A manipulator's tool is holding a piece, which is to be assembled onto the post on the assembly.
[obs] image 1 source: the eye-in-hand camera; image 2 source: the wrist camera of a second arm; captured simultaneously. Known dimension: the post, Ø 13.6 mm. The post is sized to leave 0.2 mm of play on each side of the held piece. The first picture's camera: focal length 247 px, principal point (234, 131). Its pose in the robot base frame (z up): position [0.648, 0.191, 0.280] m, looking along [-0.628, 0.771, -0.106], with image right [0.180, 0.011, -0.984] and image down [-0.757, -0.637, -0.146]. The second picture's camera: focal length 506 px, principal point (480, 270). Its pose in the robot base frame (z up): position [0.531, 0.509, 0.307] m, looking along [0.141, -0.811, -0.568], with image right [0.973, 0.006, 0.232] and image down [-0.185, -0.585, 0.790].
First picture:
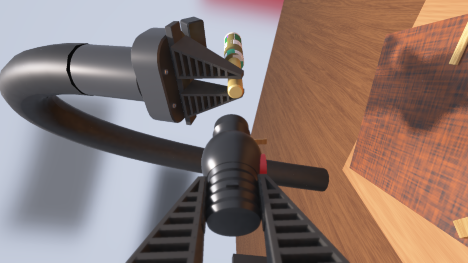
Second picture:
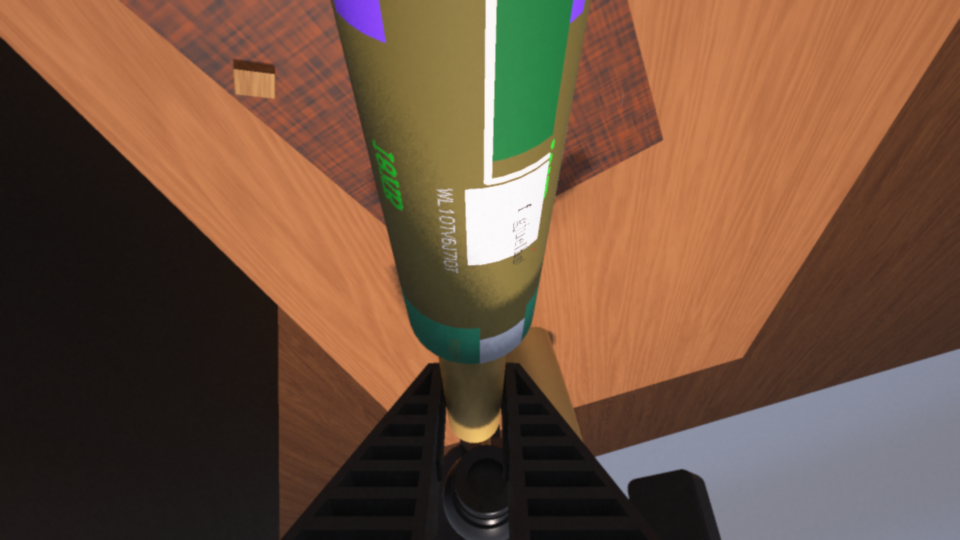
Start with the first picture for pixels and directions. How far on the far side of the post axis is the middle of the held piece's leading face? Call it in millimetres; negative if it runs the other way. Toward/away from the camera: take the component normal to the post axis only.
-4.0
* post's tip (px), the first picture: (235, 92)
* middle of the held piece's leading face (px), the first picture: (231, 127)
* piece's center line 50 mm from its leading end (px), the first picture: (232, 187)
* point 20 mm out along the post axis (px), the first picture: (236, 105)
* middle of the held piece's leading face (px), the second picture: (487, 478)
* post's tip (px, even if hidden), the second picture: (474, 418)
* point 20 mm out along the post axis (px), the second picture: (474, 438)
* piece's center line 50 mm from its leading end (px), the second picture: (485, 502)
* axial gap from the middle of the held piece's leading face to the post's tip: 54.1 mm
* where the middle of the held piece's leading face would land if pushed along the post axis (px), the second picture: (489, 434)
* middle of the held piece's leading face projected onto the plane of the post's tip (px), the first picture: (230, 88)
